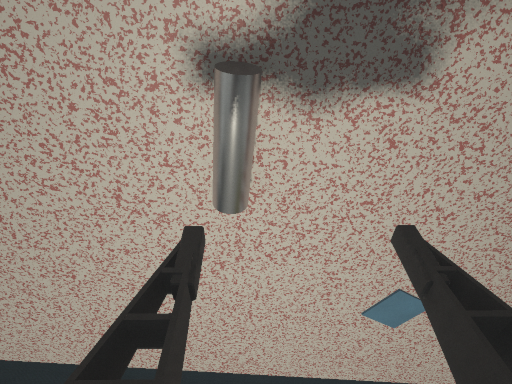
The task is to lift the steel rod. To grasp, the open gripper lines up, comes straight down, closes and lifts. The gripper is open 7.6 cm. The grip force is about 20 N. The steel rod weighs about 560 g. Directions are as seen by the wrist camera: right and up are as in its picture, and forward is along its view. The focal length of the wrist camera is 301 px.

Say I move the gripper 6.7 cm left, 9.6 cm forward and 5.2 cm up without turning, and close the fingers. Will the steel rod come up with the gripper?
No
